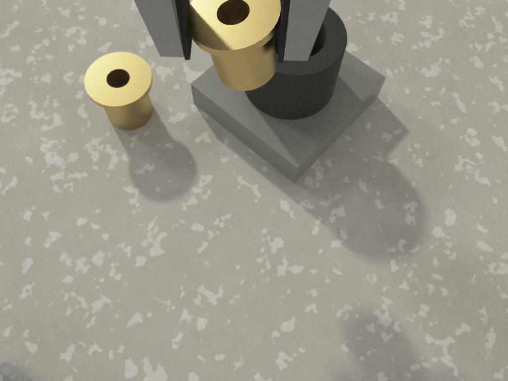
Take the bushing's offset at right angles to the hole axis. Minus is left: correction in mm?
12.4 mm
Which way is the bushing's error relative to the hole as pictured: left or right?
Left
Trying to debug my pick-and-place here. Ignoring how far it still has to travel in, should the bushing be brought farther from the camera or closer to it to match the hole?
Farther
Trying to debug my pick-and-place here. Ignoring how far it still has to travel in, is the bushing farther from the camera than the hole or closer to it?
Closer
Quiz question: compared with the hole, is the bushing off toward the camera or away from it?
Toward it
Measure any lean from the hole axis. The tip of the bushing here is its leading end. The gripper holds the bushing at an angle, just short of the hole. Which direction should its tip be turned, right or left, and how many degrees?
Left, 9 degrees
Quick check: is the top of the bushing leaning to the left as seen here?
Yes.
